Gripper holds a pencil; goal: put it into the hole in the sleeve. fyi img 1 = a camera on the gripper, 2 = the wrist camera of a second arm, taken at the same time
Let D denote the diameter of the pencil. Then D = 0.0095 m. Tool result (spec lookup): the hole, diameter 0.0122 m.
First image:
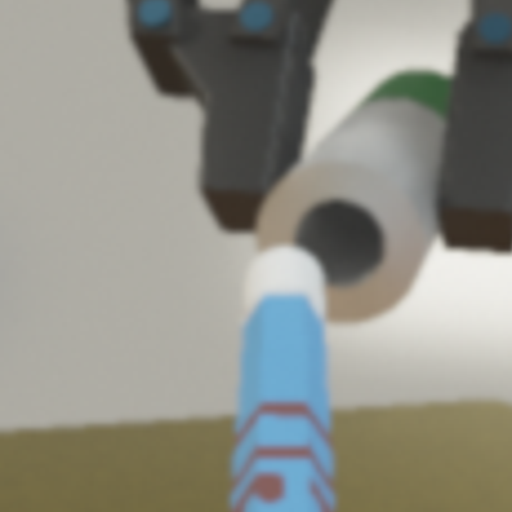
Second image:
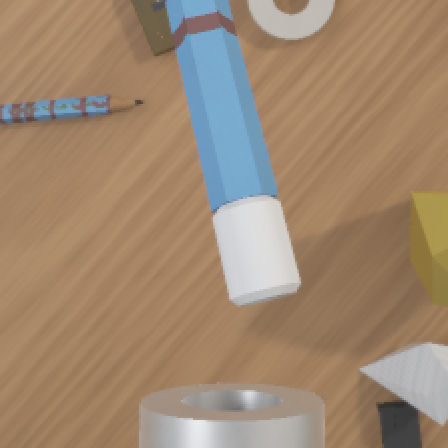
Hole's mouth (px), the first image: [339, 243]
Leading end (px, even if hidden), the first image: [284, 279]
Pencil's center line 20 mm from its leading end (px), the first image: [284, 355]
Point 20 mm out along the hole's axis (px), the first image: [306, 290]
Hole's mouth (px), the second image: [232, 400]
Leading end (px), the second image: [267, 299]
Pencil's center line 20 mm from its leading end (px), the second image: [232, 153]
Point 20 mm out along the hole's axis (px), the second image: [232, 232]
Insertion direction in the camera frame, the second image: [0.00, 0.96, -0.27]
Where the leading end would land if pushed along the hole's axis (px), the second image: [268, 397]
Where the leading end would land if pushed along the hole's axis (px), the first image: [305, 252]
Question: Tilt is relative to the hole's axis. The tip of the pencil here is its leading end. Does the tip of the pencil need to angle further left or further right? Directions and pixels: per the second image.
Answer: Further left
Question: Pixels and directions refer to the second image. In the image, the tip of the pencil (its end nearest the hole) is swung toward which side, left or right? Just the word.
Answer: right
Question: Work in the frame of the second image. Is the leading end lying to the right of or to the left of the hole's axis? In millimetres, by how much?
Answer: 4.5 mm right
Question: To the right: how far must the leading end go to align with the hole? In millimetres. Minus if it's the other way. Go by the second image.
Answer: -4.5
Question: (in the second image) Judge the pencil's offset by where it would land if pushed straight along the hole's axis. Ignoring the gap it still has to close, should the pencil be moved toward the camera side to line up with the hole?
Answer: Yes
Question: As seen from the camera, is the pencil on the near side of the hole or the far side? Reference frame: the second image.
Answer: far
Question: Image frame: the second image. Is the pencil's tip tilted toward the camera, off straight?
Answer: Yes.
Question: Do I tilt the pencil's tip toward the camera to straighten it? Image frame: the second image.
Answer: No.
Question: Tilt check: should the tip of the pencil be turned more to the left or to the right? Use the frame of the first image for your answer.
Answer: right
